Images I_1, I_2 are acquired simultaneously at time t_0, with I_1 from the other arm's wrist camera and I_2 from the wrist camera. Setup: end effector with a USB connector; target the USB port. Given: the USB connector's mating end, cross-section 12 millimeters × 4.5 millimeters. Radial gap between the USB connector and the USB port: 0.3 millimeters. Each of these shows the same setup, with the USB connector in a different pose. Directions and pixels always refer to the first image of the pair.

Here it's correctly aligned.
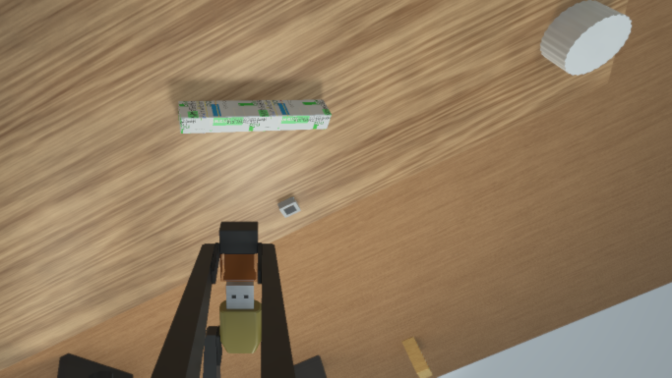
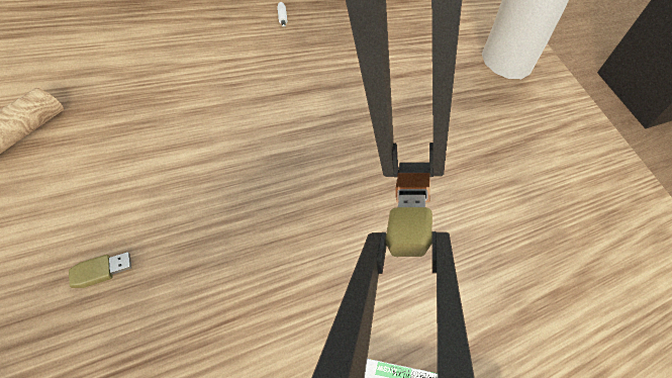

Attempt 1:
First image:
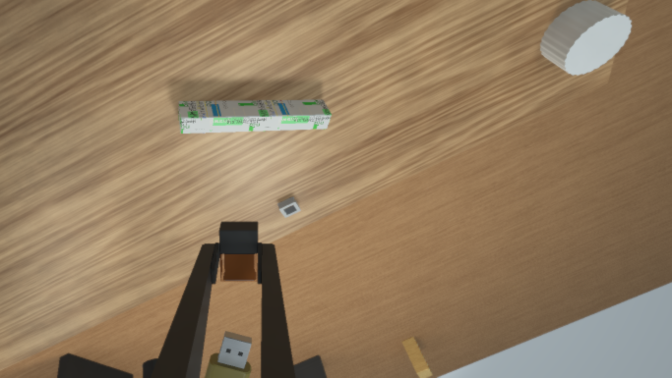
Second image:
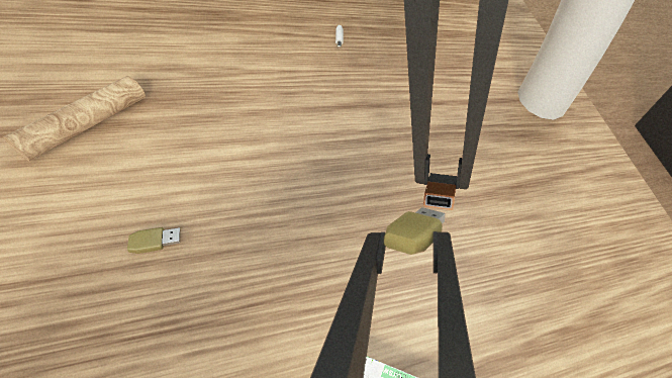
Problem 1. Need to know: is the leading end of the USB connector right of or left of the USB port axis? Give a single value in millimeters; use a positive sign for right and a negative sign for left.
-1

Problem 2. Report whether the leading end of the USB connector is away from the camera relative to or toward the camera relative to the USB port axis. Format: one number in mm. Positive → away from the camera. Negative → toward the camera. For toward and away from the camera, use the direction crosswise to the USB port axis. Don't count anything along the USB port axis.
-7

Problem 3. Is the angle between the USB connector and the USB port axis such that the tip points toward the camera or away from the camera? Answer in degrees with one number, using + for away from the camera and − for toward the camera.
9

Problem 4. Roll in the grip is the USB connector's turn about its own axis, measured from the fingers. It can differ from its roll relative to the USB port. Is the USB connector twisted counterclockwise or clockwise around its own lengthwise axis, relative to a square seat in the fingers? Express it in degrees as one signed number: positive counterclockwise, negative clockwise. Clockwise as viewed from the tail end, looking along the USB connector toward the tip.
-7

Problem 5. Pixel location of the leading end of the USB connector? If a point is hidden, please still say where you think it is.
(238, 336)

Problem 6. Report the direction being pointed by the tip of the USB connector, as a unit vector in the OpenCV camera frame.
[0.27, -0.96, -0.07]

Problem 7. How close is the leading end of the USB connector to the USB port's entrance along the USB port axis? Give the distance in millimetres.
25 mm

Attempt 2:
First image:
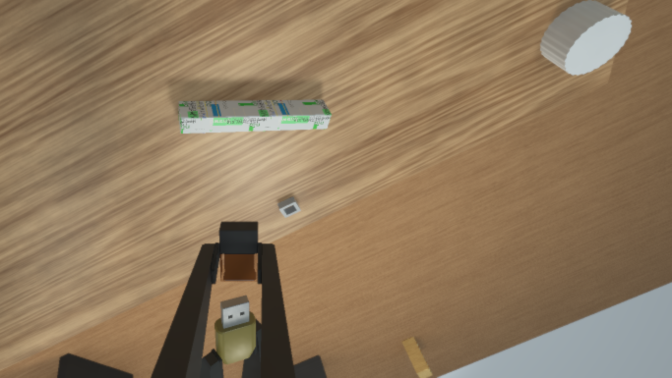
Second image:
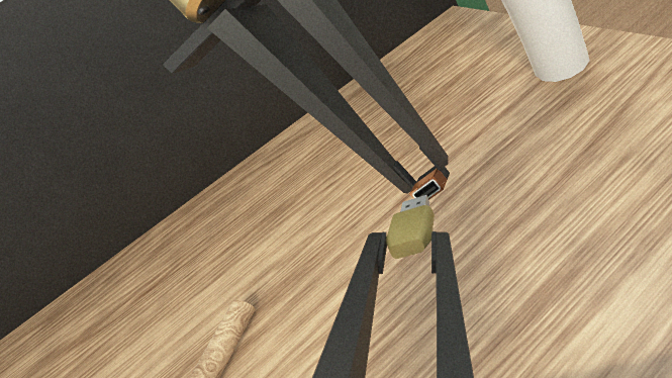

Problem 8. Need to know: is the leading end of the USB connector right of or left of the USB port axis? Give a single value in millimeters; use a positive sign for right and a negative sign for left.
-2

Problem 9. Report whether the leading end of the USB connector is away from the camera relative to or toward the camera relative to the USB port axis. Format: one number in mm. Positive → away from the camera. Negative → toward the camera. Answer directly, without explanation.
-1

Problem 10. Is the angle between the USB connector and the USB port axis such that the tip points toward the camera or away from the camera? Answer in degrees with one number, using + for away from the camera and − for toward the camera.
-10

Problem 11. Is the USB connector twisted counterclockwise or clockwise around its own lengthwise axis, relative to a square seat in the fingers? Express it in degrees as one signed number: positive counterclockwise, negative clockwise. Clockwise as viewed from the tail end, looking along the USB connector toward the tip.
20

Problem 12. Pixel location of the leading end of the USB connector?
(234, 301)

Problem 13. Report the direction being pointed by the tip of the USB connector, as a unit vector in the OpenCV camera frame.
[0.01, -0.91, -0.41]

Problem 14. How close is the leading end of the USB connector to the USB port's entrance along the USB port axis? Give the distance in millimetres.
12 mm

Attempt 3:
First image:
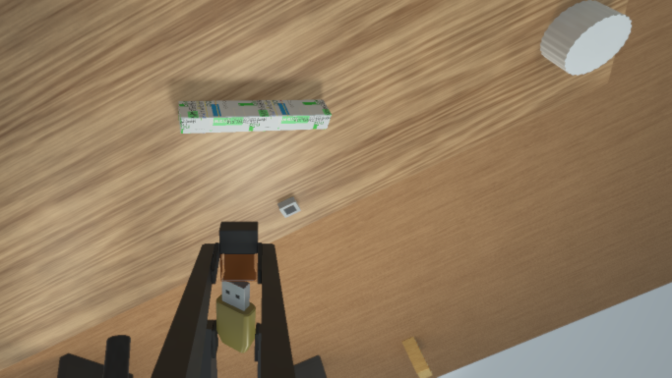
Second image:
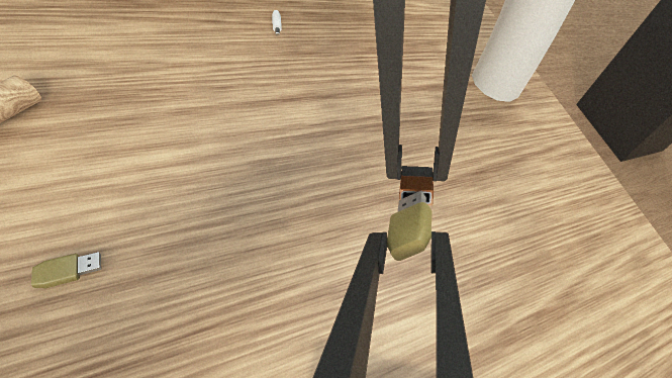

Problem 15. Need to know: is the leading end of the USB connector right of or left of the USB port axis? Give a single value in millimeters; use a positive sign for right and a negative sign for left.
-2

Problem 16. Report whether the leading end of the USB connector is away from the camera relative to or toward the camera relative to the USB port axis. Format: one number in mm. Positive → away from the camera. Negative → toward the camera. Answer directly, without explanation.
0

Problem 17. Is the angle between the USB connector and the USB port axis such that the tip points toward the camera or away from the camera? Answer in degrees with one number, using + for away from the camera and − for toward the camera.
-4

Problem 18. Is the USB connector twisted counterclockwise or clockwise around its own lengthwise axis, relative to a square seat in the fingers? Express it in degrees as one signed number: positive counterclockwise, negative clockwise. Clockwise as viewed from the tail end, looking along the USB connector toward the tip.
27

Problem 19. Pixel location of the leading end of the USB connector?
(235, 280)

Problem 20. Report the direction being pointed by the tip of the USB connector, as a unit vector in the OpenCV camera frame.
[0.02, -0.95, -0.31]

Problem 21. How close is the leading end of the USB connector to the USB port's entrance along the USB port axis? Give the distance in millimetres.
2 mm

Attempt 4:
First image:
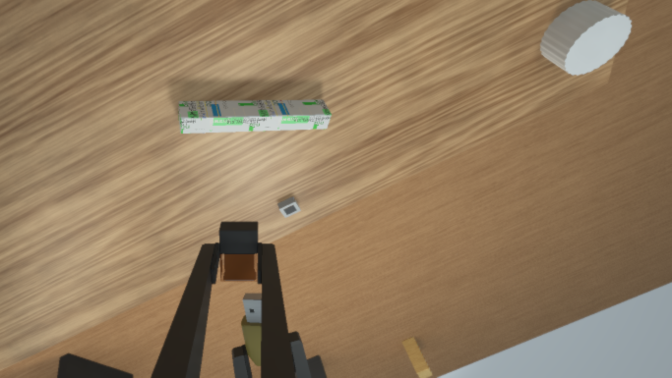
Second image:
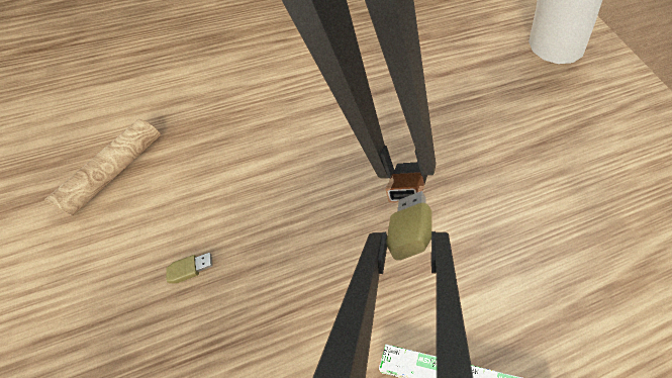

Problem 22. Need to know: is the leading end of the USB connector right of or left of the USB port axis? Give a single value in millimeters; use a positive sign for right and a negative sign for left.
7

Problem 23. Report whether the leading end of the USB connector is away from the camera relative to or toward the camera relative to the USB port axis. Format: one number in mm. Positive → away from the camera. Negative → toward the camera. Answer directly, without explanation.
-3

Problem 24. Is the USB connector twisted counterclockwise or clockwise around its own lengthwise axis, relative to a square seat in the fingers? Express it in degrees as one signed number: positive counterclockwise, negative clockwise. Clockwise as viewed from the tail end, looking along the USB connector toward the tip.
24

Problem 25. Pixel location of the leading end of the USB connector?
(256, 296)

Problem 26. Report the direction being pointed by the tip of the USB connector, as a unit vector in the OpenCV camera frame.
[-0.16, -0.95, -0.25]

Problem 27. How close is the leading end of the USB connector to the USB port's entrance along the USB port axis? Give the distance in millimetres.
8 mm

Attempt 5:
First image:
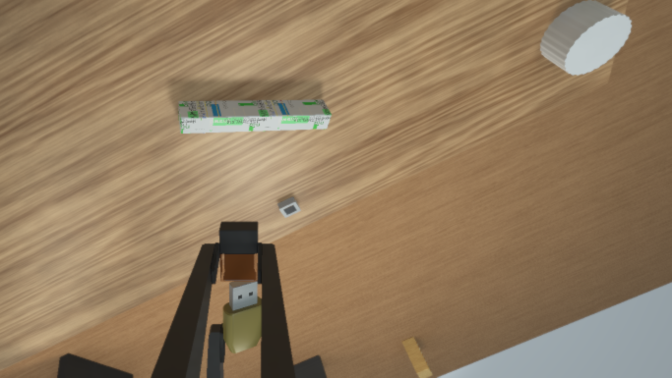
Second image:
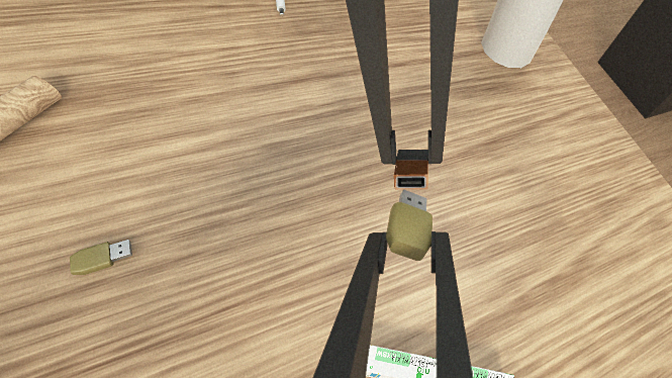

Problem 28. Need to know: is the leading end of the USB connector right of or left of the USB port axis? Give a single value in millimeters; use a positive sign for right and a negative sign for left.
2

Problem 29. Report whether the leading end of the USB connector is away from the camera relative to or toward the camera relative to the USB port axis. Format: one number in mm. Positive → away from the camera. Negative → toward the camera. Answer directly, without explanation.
4

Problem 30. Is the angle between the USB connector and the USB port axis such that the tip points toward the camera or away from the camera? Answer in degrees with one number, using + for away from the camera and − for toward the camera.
-1

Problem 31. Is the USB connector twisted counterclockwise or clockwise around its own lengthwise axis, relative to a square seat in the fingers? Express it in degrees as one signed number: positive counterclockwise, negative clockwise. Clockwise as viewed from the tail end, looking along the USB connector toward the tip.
-25

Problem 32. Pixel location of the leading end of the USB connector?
(243, 281)

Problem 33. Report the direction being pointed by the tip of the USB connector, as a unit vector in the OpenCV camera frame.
[0.02, -0.96, -0.27]

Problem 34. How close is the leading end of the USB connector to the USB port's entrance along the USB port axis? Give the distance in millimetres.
6 mm
